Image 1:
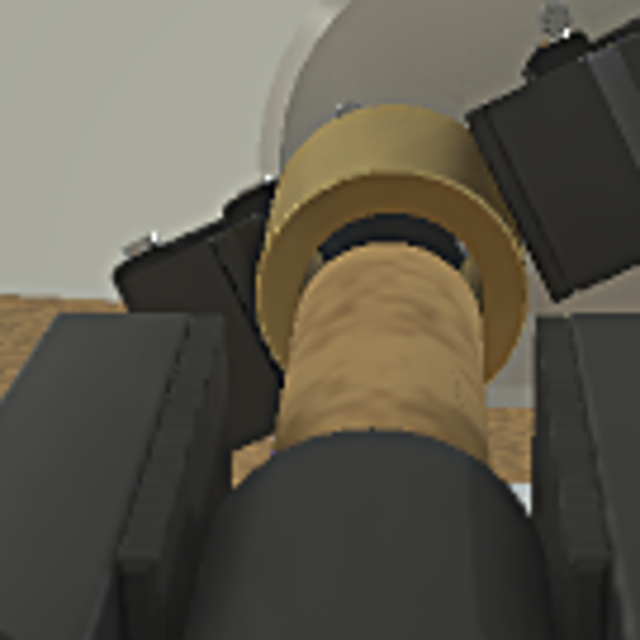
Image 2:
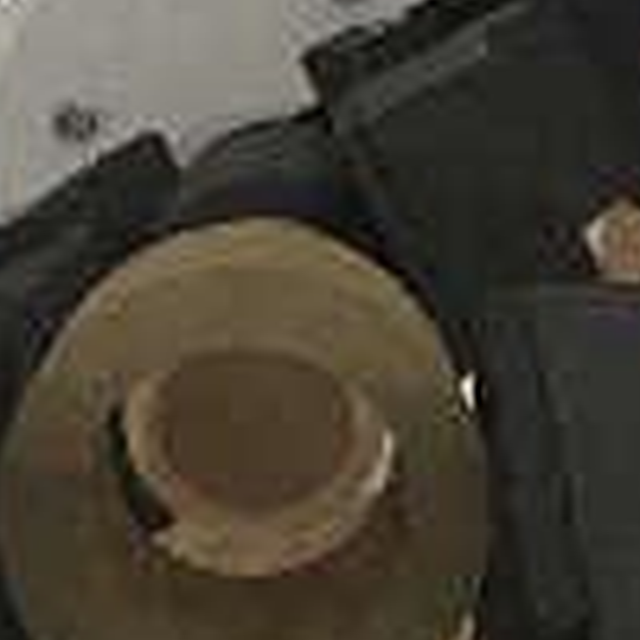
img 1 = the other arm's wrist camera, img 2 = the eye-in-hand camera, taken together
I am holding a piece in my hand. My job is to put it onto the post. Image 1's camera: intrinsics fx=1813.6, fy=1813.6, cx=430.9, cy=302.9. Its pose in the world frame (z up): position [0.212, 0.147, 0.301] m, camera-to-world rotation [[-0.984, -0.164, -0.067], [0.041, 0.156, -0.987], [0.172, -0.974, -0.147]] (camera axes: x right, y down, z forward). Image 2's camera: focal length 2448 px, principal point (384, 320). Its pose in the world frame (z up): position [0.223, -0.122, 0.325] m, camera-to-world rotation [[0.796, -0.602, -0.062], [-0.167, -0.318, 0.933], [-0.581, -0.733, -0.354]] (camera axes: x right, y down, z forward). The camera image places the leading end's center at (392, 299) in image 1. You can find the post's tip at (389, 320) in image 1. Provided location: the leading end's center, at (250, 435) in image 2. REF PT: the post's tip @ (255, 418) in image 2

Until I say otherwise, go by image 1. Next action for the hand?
It's lined up and straight, so slide it straight on.
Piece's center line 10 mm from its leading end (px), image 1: (393, 257)
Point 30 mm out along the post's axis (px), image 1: (395, 200)
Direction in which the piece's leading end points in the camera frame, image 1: [0.01, 0.37, -0.93]
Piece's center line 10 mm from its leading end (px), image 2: (247, 472)
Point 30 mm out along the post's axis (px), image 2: (238, 543)
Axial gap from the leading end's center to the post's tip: 4.6 mm
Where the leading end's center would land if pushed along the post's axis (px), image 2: (252, 420)
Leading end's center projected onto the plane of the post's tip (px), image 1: (391, 320)
